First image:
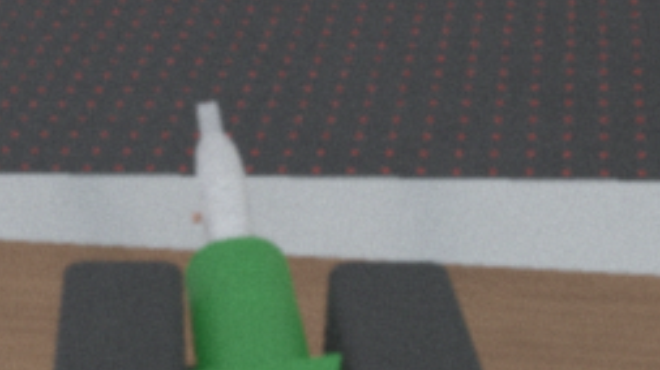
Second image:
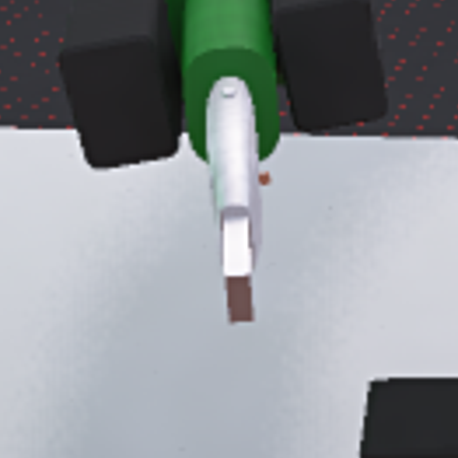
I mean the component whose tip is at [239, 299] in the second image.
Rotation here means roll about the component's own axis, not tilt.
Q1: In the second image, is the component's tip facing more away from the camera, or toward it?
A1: Toward

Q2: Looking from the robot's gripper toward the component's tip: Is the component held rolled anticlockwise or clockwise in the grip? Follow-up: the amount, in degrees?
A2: Anticlockwise, 8°

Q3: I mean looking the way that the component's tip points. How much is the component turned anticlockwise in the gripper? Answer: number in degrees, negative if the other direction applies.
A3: 8

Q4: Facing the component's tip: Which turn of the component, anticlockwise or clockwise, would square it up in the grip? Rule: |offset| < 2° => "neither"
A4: Anticlockwise

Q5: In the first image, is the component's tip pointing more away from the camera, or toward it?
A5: Away

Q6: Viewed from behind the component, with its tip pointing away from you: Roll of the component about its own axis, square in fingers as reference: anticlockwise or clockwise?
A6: Anticlockwise
